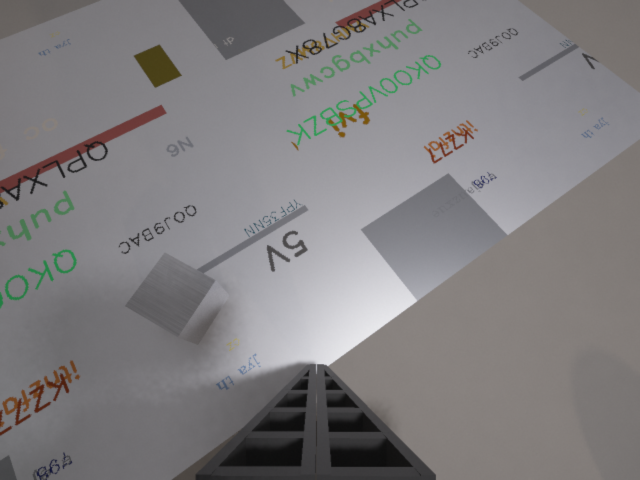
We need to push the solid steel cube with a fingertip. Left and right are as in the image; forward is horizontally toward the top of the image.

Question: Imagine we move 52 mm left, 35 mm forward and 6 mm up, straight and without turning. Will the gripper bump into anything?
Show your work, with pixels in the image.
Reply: Path of the gripper's tip: (316, 376) to (197, 290)
Height above the table: 10 mm to 16 mm
After 50 mm, a finger hits the solid steel cube at (202, 297).
Answer: Yes.

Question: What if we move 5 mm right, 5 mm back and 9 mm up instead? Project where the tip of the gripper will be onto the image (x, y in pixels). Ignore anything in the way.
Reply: (330, 388)
